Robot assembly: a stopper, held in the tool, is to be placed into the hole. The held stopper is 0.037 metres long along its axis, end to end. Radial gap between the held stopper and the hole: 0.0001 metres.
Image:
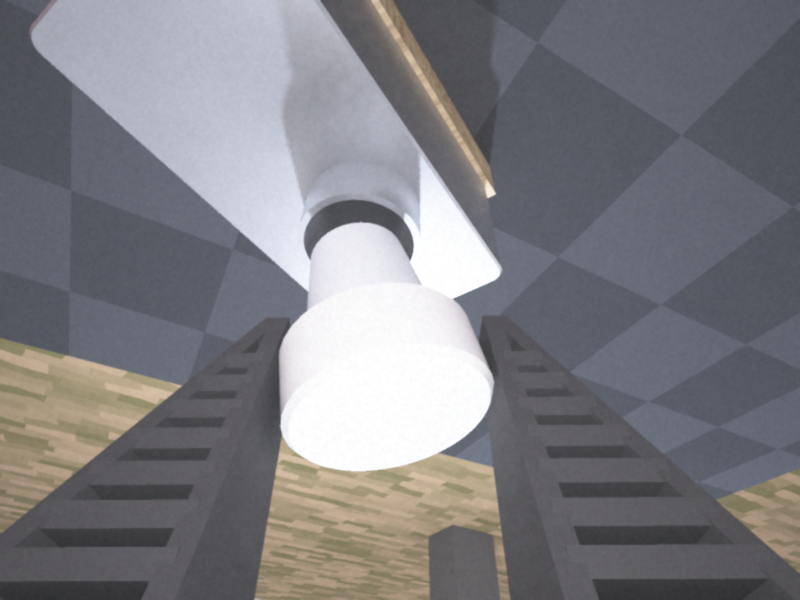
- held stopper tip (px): (357,261)
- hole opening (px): (359,246)
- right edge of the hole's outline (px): (413,253)
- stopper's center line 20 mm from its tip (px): (373,335)
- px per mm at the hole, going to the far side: 3.7
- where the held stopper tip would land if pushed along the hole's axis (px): (359,247)
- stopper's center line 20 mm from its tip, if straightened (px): (348,338)
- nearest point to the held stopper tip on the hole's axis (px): (357,260)
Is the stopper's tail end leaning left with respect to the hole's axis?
no
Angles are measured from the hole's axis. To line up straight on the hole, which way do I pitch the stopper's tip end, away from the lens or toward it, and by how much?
Toward the lens, 3°
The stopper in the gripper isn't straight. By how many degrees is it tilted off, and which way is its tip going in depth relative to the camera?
3°, tip away from the camera
